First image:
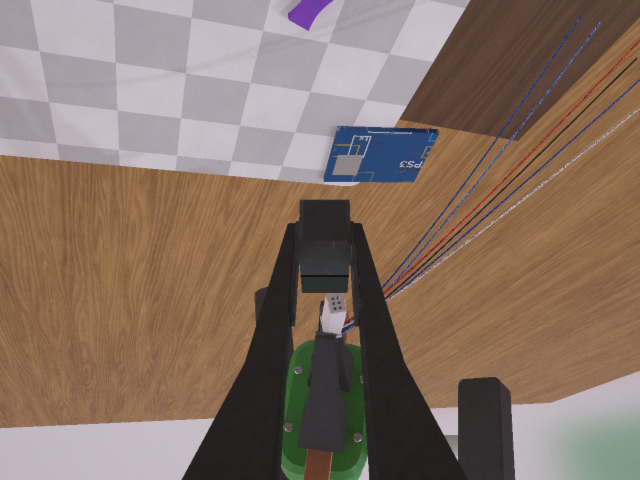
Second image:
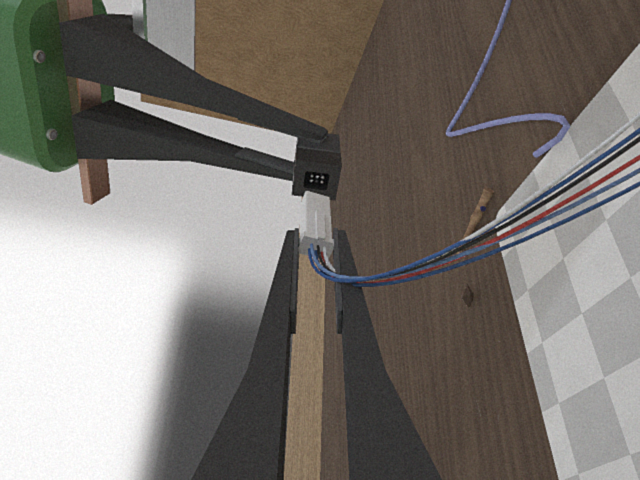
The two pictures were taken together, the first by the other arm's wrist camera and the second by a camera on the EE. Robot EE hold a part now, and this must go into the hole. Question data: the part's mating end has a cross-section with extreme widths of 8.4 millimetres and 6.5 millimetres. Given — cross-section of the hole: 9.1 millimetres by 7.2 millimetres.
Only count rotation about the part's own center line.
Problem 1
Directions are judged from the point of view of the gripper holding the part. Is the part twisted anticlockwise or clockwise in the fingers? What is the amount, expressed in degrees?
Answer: Clockwise, 20°
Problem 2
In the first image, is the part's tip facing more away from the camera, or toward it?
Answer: Toward
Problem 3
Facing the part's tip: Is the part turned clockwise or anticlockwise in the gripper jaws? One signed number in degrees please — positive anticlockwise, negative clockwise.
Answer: 20
